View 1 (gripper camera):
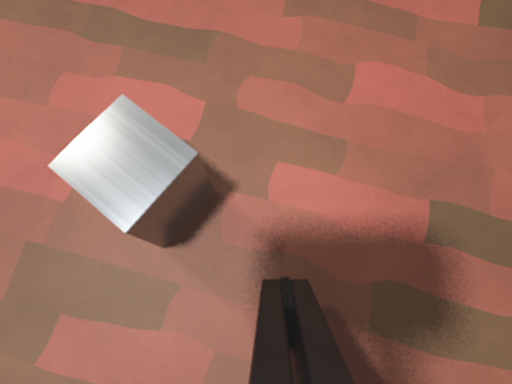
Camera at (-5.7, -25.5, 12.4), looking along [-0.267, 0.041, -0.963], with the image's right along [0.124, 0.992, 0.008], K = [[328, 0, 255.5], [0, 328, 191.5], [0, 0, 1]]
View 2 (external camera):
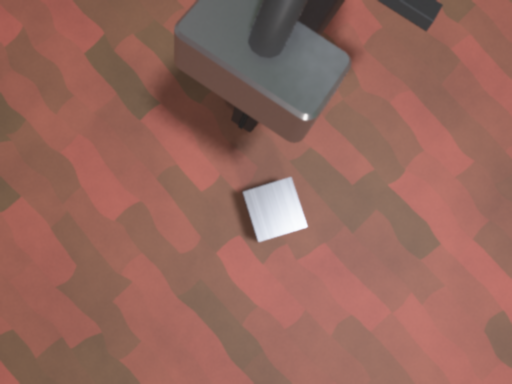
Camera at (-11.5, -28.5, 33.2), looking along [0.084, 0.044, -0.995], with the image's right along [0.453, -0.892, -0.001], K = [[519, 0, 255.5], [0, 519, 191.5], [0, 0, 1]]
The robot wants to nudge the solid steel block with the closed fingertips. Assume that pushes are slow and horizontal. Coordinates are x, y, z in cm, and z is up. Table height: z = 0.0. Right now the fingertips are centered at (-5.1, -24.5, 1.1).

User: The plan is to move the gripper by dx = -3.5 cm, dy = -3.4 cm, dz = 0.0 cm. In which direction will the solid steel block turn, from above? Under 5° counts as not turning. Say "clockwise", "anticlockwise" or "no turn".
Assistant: no turn
